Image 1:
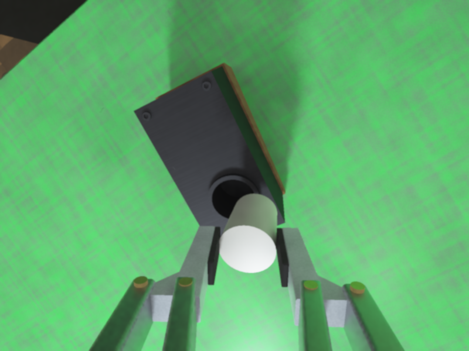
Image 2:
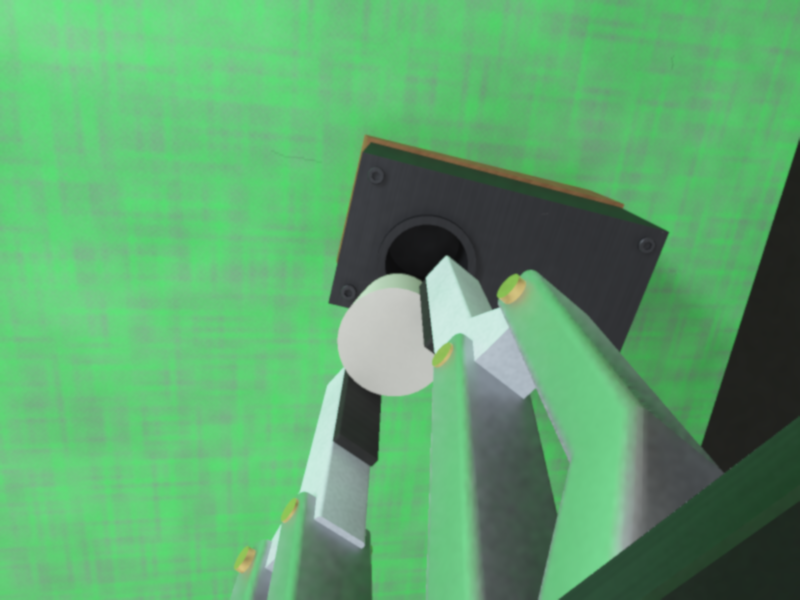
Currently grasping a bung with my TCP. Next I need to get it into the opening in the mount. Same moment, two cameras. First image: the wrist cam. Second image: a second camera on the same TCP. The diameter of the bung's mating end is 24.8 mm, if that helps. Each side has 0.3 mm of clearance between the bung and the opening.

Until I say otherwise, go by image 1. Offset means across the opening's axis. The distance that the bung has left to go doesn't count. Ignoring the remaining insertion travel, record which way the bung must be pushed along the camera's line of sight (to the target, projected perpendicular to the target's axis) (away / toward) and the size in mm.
Away, 1.8 mm
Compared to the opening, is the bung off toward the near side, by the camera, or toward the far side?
Toward the near side, 1.8 mm.
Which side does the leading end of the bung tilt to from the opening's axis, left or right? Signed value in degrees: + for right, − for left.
4.1
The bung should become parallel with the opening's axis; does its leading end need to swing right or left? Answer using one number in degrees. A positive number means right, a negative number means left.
-4.1
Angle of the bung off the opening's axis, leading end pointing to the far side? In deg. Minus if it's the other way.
-6.1
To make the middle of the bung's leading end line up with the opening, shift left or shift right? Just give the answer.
left
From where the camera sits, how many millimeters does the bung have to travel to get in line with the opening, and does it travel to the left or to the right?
13.1 mm, to the left
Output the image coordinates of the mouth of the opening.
(233, 200)
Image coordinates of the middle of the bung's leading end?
(255, 212)
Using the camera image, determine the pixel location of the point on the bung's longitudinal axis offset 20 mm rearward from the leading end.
(250, 234)
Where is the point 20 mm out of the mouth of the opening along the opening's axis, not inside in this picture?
(229, 216)
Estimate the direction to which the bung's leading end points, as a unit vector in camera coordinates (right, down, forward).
[0.18, -0.44, 0.88]
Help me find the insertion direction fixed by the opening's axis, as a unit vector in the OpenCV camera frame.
[0.10, -0.36, 0.93]
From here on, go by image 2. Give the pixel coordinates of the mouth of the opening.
(426, 265)
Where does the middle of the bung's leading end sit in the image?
(397, 313)
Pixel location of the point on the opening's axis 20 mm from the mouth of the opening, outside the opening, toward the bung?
(428, 285)
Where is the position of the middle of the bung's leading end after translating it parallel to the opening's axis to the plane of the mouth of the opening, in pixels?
(398, 297)
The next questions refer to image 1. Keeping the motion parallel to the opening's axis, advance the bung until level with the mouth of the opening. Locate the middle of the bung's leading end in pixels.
(256, 200)
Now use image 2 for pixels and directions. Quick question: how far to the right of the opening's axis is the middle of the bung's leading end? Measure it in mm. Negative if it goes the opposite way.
-8.9
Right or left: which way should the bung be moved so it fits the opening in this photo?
right
